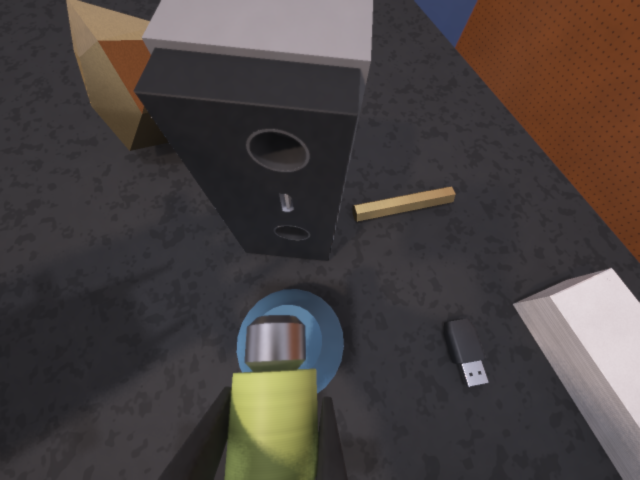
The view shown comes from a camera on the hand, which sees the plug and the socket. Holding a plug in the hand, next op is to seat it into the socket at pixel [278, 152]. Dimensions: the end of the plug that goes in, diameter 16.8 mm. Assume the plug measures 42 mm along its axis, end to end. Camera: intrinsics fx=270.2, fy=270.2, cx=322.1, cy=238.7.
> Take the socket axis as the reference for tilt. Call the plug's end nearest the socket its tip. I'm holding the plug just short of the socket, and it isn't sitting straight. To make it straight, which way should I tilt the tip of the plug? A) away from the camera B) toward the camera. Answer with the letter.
B

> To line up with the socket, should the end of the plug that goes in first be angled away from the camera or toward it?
toward

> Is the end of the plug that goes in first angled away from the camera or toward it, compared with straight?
away

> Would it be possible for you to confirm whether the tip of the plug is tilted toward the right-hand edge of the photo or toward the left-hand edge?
It is tilted toward the left-hand edge.

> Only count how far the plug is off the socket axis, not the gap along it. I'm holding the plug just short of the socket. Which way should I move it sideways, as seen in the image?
Left.

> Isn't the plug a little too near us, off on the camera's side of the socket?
No

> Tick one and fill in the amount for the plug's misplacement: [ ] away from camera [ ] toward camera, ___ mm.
Away from camera, 15 mm

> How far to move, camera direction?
15 mm toward the camera.
